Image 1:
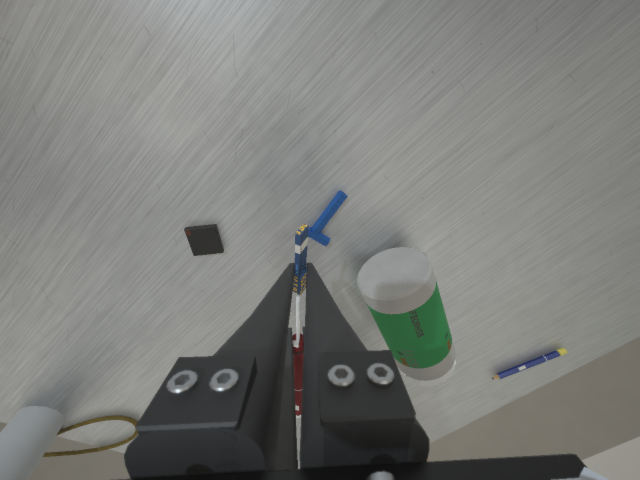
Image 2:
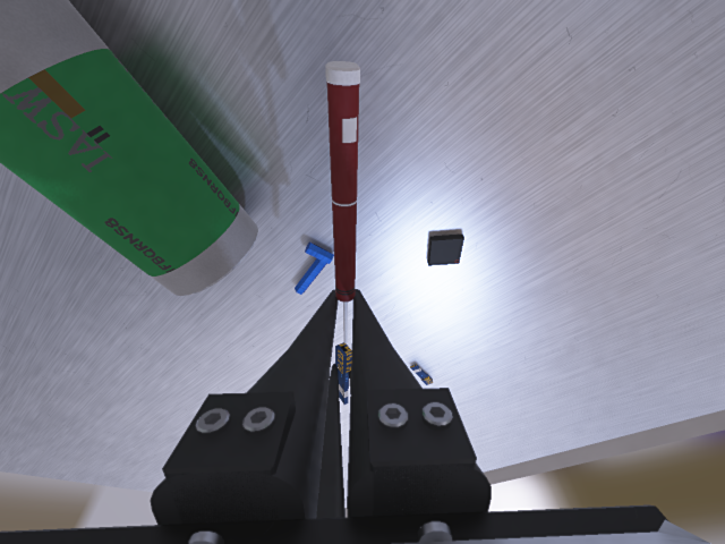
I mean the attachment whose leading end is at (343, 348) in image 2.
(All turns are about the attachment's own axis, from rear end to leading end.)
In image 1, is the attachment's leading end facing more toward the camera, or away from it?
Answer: away

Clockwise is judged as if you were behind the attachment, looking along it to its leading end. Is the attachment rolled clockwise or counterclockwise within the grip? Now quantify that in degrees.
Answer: 27° clockwise

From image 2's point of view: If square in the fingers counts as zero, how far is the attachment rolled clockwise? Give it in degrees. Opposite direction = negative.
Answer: -27

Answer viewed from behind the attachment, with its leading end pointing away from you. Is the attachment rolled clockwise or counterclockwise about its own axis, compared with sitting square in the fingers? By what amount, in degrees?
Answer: 27° clockwise

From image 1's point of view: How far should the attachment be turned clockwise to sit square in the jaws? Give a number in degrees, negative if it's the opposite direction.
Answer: -27
